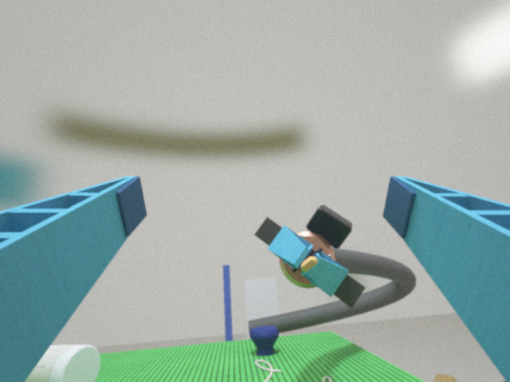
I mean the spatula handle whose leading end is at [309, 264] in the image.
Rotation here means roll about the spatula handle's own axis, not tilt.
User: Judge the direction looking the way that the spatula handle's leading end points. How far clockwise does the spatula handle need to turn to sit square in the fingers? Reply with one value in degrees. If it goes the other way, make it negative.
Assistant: 16.5
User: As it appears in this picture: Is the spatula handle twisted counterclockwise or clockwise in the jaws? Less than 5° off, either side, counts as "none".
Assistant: Clockwise
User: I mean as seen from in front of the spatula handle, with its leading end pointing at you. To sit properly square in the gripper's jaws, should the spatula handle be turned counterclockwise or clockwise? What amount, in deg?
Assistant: 16.5° counterclockwise
